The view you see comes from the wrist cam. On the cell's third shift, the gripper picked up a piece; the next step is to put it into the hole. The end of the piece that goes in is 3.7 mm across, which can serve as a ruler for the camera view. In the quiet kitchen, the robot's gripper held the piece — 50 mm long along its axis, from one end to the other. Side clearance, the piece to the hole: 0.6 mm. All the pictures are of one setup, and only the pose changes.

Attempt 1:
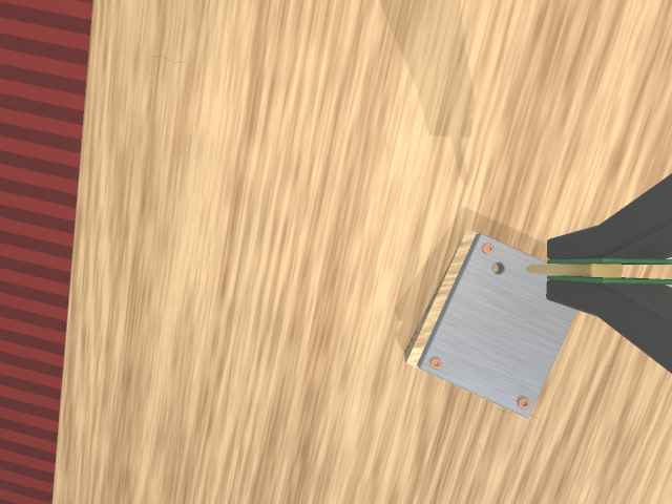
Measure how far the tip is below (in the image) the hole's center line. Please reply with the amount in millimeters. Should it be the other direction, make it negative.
0
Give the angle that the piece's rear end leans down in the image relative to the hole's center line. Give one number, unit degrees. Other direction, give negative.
0
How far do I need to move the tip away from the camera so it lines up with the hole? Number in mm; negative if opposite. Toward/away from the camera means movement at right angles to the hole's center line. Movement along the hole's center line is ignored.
0
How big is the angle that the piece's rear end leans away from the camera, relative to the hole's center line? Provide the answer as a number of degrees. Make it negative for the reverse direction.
0
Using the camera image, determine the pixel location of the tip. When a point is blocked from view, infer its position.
[526, 268]

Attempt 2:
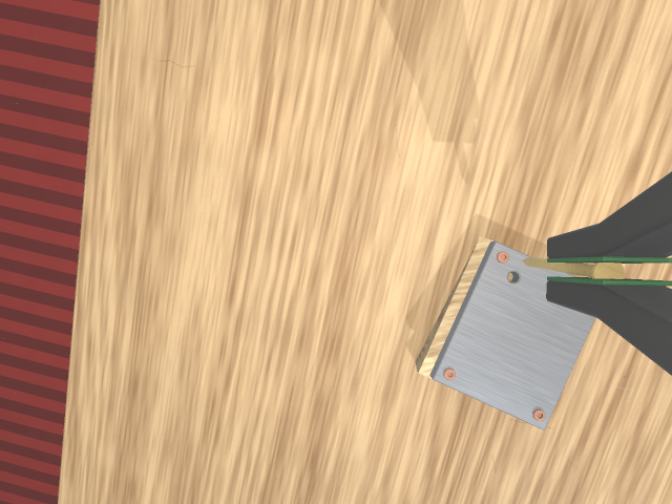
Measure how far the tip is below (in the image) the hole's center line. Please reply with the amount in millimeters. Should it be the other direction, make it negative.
-7
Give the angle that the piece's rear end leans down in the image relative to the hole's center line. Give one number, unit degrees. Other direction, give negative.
4
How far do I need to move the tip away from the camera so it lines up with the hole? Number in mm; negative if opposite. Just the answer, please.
7
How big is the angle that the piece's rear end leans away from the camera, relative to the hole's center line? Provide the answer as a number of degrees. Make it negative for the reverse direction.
2
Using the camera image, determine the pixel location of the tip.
[522, 260]

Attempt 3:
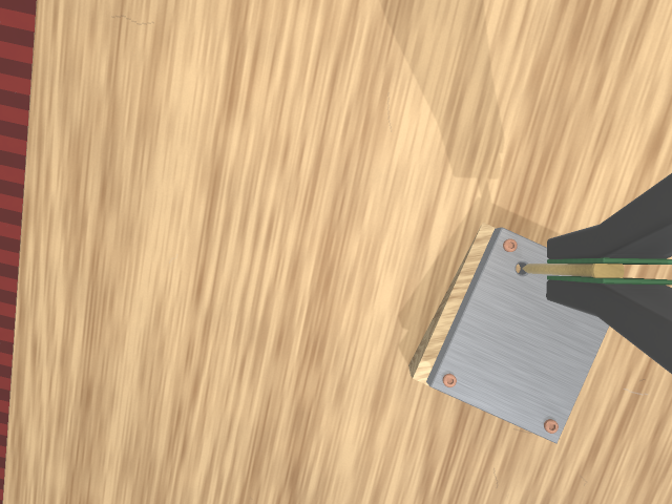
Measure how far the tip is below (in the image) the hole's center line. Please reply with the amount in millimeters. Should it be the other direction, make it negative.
0
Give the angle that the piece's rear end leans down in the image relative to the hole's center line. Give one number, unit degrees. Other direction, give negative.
0
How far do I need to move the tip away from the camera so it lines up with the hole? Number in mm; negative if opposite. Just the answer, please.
0
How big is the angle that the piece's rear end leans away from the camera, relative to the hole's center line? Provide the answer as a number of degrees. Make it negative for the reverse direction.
0
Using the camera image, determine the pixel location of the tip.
[522, 268]

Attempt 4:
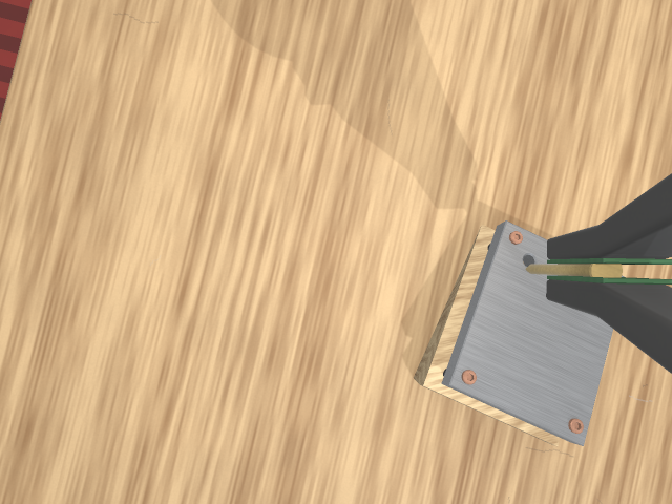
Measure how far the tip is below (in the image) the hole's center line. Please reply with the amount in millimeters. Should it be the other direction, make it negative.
3
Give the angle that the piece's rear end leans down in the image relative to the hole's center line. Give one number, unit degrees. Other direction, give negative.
8
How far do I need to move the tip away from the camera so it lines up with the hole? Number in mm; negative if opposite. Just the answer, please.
3
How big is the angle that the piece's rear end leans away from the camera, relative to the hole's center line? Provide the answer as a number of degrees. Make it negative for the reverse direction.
-13
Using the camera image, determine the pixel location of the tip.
[526, 268]

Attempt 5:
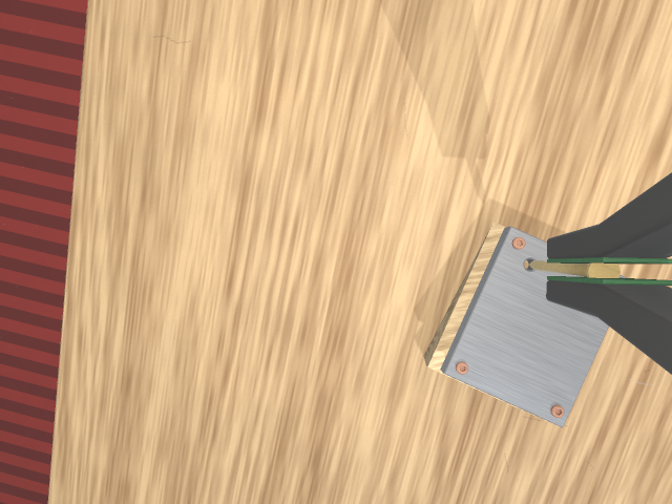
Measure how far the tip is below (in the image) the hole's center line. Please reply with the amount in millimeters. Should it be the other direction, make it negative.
0
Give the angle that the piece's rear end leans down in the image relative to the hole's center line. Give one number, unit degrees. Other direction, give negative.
2
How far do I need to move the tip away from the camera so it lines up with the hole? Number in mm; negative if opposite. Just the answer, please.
6
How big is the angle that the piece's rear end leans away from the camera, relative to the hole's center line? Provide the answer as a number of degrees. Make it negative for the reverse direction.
-2
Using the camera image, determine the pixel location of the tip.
[529, 264]

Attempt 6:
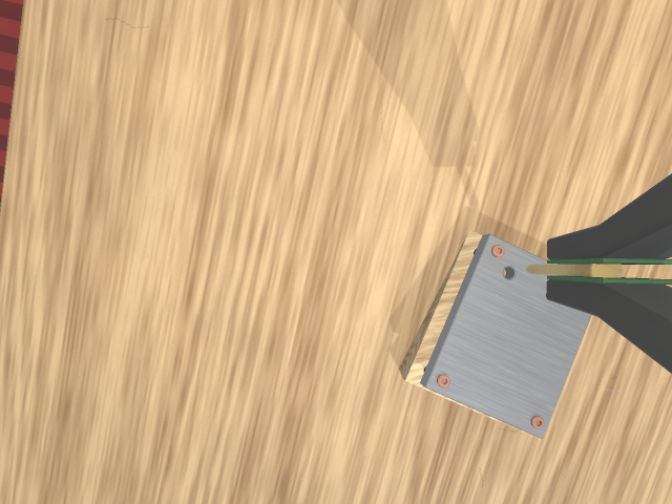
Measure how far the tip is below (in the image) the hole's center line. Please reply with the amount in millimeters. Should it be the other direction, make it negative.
-1
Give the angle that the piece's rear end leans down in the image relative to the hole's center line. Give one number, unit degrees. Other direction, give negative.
1
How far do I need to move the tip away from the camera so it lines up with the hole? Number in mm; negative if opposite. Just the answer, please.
-1
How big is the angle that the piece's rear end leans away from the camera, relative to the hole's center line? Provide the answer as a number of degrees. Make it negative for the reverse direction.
-7
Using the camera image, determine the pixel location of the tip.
[526, 268]
